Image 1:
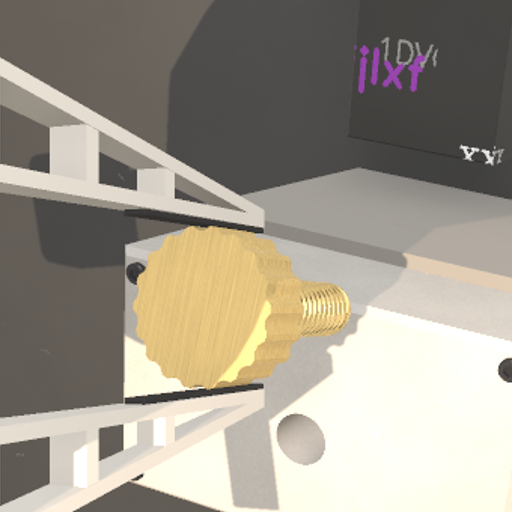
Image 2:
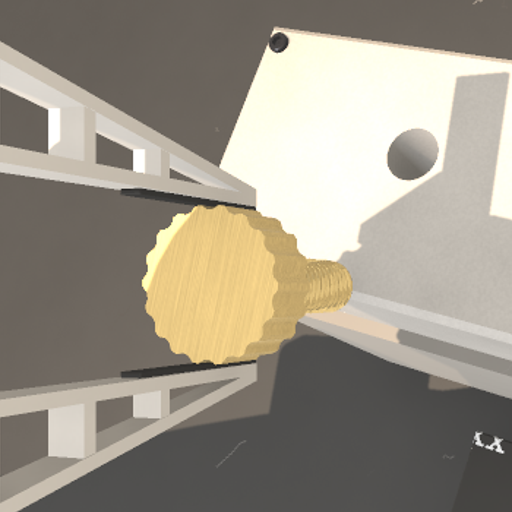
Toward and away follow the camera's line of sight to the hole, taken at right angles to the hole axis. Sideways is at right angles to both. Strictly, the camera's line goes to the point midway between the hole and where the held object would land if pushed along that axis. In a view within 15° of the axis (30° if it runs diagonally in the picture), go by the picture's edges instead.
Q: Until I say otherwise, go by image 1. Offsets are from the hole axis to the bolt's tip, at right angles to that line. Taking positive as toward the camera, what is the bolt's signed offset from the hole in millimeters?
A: +29.4 mm

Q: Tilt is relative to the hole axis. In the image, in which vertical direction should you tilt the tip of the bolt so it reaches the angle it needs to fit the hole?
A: Up

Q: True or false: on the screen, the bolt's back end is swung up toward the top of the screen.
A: True

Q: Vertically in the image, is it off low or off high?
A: High

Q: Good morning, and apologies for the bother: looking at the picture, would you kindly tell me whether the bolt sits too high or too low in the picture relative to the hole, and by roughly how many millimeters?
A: Too high, by 21.7 mm
